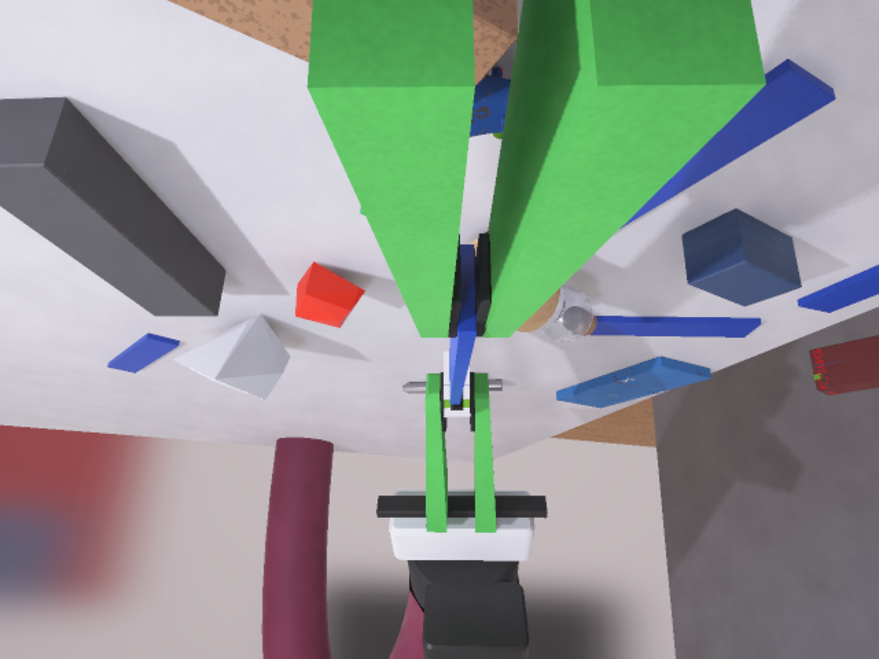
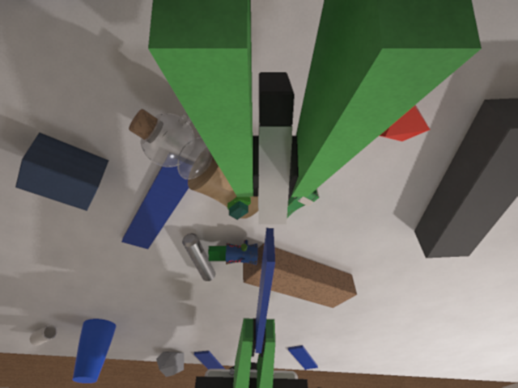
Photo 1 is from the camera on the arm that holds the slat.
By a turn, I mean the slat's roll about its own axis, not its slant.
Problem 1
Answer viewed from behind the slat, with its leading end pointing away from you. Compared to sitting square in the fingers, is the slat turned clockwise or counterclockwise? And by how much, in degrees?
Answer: 0°

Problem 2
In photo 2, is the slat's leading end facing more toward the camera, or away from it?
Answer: toward
